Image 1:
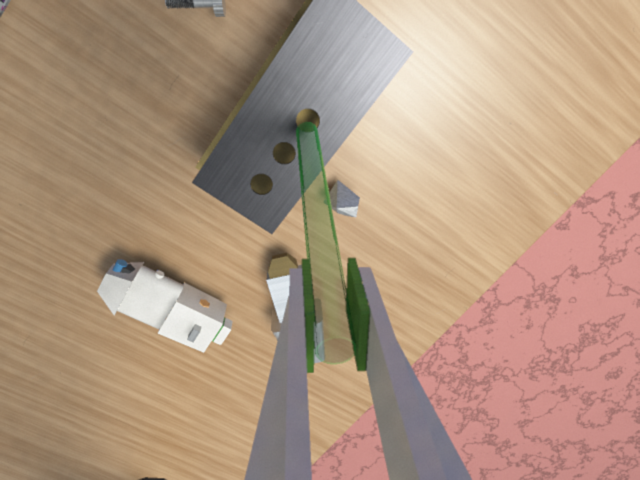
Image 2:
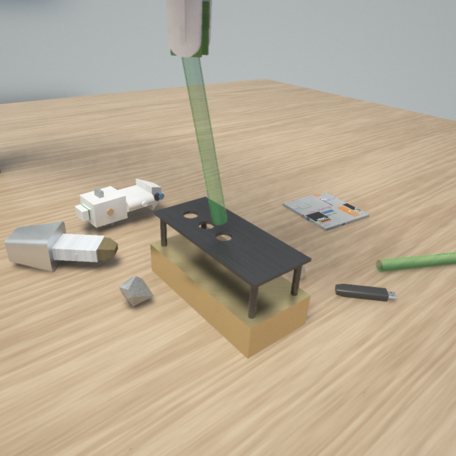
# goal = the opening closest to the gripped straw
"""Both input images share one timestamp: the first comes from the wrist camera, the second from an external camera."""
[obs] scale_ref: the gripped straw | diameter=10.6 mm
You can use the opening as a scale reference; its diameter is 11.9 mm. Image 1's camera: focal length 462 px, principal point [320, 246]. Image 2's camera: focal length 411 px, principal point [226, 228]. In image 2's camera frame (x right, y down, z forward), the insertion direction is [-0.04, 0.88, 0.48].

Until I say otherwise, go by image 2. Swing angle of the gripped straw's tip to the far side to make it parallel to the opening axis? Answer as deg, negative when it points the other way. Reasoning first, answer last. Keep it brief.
Tip at [220, 221]
50 mm back along its center line: [207, 152]
If it were straight, that would be at [222, 152]
The difference has a component of 0.6 px to the far side
At about 0.5 px/mm, that's 0.6 / 0.5 = 1.2 mm
Its rear end leans asin(1.2 / 50) = 1° that way, so its tip points to the near side
So: 1
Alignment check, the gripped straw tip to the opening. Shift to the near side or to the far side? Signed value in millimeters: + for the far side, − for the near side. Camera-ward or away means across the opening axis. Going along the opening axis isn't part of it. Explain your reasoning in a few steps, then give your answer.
Tip at [220, 221], opening at [223, 236]
Gap along the axis ≈ 10.9 mm
Pushed straight in, it lands at [219, 235]
Its miss has a component of 1.2 px to the far side
Scale that way ≈ 0.7 px/mm
Offset = 1.2 / 0.7 = 1.7 mm
So: -1.7
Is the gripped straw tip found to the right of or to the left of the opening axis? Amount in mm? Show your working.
Tip at [220, 221], opening at [223, 236]
Gap along the axis ≈ 10.9 mm
Pushed straight in, it lands at [219, 235]
Its miss has a component of 4.4 px left
Scale that way ≈ 1.41 px/mm
Offset = 4.4 / 1.41 = 3.1 mm
So: Left, 3.1 mm
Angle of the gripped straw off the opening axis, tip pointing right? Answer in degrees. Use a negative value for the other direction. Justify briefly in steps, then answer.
Tip at [220, 221]
50 mm back along its center line: [207, 152]
If it were straight, that would be at [222, 152]
The difference has a component of 15.3 px left
At about 1.56 px/mm, that's 15.3 / 1.56 = 9.8 mm
Its rear end leans asin(9.8 / 50) = 11° that way, so its tip points right
So: 11
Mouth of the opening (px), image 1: [308, 120]
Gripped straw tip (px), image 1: [306, 132]
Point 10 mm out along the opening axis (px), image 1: [308, 124]
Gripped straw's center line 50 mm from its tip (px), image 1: [313, 184]
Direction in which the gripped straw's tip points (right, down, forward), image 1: [-0.08, -0.61, 0.79]
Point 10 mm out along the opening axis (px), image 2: [224, 224]
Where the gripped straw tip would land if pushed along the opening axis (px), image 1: [306, 127]
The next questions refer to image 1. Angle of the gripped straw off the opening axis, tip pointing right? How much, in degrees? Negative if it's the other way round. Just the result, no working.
-1
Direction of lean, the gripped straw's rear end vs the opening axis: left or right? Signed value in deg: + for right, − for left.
1
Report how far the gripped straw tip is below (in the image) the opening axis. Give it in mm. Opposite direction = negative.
3.4
